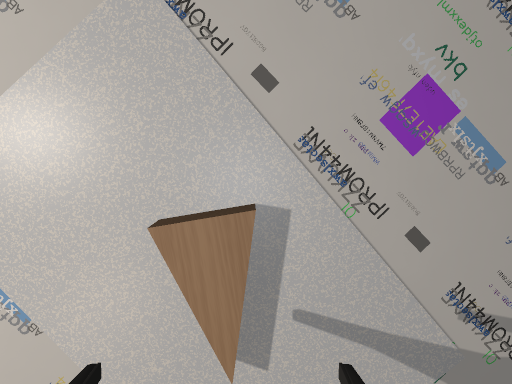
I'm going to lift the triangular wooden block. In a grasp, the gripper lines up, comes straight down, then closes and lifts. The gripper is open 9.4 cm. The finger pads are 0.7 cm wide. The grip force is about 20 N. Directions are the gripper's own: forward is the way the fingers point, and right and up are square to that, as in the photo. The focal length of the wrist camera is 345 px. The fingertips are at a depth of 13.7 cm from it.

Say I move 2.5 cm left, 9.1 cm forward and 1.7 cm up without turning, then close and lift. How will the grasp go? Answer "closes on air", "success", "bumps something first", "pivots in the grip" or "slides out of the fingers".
success

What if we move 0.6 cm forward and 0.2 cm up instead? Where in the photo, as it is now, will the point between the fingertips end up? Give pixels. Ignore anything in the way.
(222, 356)

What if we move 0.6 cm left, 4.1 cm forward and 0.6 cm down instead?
(216, 331)

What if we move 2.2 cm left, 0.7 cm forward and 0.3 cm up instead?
(169, 352)
